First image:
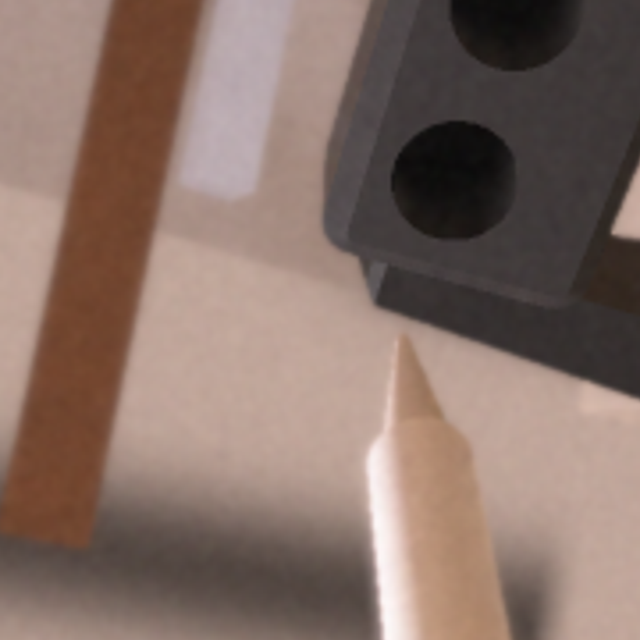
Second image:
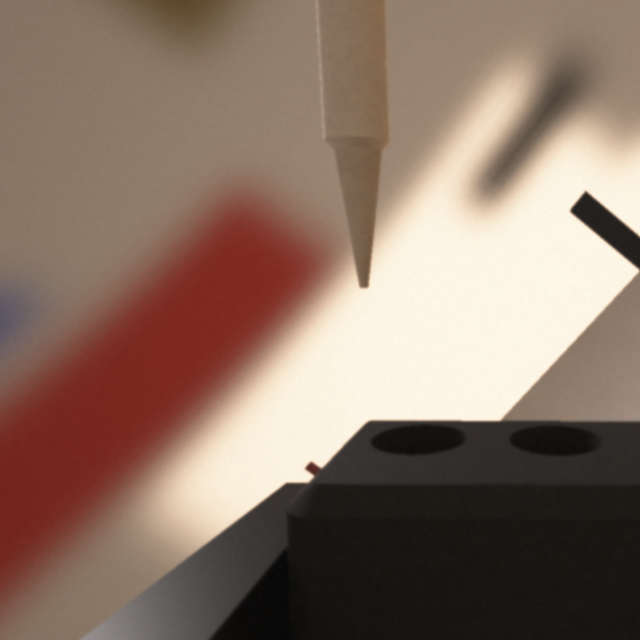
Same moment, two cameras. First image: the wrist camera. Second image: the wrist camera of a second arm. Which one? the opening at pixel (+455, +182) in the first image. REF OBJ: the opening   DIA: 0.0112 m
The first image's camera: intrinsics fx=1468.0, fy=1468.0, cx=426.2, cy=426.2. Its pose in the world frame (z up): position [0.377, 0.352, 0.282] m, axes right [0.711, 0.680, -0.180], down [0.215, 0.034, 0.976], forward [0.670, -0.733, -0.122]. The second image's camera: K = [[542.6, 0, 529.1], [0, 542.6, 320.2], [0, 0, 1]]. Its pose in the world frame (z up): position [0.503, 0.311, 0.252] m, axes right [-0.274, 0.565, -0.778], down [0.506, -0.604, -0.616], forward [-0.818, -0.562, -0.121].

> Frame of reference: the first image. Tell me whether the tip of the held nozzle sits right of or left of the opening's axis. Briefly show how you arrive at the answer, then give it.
Tip at x=402, y=339, opening at x=455, y=182
Gap along the axis ≈ 17.7 mm
Pushed straight in, it lands at x=397, y=244
Its miss has a component of 64.1 px left
Scale that way ≈ 11.29 px/mm
Offset = 64.1 / 11.29 = 5.7 mm
Answer: Left
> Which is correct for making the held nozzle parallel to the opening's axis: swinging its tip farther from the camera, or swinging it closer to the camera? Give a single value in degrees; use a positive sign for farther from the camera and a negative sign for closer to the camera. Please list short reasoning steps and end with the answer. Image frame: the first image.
Tip at x=402, y=339
30 mm back along its center line: x=438, y=581
If it were straight, that would be at x=416, y=571
The difference has a component of 12.7 px farther from the camera
At about 12.73 px/mm, that's 12.7 / 12.73 = 1.0 mm
Its rear end leans asin(1.0 / 30) = 2° that way, so its tip points closer to the camera
Answer: 2
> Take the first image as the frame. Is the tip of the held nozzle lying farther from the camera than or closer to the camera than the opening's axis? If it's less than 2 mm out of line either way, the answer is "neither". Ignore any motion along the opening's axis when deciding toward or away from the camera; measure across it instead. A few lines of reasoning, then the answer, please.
The first image: tip at x=402, y=339, opening at x=455, y=182
The second image: tip at x=364, y=287, opening at x=419, y=438
Let g be the gap along the axis, d the offset away from the first image's camera, and s the offset to the right in the first image
s ≈ -5.7 mm
In the first image it looks 11.5 mm out along the axis: 0.39 g + 0.92 d + 0.05 s = 11.5
In the second image it looks 18.2 mm out along the axis: 0.95 g - 0.07 d - 0.3 s = 18.2
Solving: g = 17.7 mm, d = 5.3 mm
Answer: Farther
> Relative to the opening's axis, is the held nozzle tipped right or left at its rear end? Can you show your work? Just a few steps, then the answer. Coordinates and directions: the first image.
Tip at x=402, y=339
30 mm back along its center line: x=438, y=581
If it were straight, that would be at x=416, y=571
The difference has a component of 20.5 px right
At about 16.06 px/mm, that's 20.5 / 16.06 = 1.3 mm
Its rear end leans asin(1.3 / 30) = 2° that way, so its tip points left
Answer: Right
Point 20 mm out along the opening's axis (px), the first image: x=470, y=284
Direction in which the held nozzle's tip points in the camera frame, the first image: [-0.09, -0.55, 0.83]
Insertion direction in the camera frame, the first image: [-0.04, -0.53, 0.85]
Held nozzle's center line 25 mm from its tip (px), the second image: x=354, y=69
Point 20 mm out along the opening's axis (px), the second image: x=418, y=270
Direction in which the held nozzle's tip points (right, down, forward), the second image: [0.00, 0.99, 0.16]
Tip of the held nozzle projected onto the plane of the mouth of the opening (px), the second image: x=366, y=430
